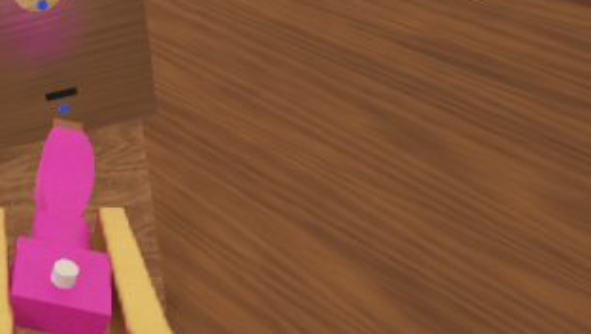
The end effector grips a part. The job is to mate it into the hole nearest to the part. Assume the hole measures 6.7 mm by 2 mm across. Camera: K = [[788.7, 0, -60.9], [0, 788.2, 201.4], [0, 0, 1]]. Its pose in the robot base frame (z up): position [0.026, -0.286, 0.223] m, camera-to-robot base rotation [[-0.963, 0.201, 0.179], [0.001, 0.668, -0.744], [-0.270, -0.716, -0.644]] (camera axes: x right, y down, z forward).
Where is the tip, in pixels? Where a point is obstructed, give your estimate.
[67, 123]

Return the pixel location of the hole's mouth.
[61, 94]

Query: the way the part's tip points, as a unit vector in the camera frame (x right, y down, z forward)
[0.16, -0.61, 0.78]

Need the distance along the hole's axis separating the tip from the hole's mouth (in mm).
11

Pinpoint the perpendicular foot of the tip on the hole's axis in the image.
[67, 123]

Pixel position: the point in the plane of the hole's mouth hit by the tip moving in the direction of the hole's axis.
[61, 93]

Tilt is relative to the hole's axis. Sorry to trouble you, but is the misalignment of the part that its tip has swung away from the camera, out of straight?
Yes

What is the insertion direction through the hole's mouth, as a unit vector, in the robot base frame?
[0.01, -1.00, 0.00]

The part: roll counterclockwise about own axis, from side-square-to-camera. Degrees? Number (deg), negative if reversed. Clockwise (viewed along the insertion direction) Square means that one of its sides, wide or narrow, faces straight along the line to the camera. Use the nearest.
-11

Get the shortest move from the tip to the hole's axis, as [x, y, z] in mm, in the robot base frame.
[0.0, 0.0, -0.2]

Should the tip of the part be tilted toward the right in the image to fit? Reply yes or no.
no

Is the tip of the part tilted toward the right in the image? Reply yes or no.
yes

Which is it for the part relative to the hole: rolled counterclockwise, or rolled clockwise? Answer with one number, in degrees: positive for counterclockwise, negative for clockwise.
-23

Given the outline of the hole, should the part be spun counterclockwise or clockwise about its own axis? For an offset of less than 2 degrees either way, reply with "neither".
Counterclockwise

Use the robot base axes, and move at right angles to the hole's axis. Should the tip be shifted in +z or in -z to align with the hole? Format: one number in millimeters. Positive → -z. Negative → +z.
0

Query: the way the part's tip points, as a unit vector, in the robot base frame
[-0.13, -0.99, -0.11]

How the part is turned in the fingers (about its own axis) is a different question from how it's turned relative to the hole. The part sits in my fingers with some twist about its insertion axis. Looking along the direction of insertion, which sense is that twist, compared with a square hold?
Clockwise

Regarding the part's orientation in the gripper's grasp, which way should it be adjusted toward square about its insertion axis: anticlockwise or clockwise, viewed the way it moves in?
Anticlockwise

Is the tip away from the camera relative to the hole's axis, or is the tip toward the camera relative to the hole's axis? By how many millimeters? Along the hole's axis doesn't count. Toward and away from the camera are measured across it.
0 mm
